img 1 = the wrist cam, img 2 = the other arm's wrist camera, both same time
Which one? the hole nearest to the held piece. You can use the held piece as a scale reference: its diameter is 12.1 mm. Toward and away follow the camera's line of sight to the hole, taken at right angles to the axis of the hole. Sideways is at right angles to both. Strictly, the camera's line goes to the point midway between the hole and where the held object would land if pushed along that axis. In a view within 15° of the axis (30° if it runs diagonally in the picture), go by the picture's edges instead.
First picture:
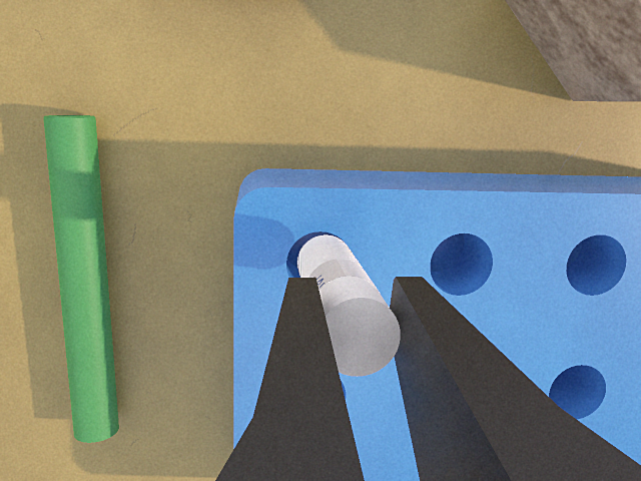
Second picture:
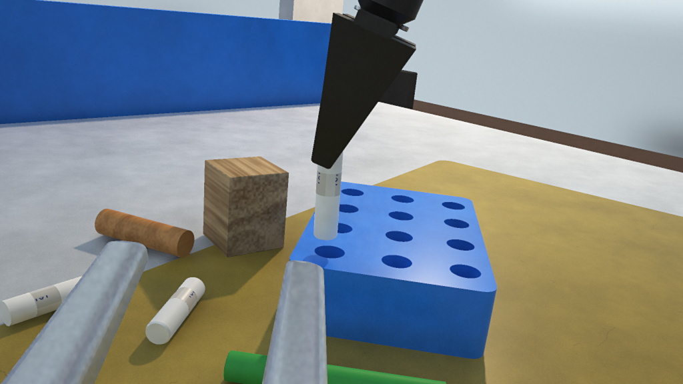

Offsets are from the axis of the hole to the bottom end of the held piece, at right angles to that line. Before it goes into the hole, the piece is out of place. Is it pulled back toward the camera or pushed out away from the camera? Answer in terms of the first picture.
Pulled back
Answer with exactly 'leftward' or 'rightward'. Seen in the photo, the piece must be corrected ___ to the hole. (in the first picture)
leftward
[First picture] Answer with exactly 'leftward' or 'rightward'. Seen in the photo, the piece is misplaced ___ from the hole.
rightward
